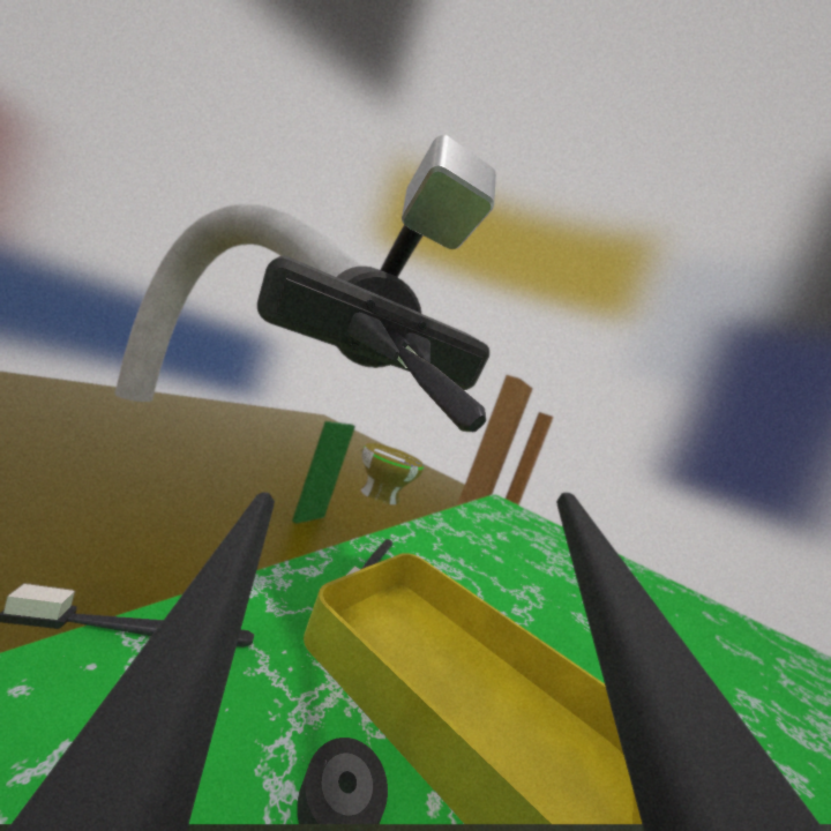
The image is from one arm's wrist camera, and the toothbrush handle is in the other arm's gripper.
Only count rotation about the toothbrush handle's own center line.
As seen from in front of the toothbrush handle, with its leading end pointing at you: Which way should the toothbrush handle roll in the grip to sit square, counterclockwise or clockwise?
Counterclockwise
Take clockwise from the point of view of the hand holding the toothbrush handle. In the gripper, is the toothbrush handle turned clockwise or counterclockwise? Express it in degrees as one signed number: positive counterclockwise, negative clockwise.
+24
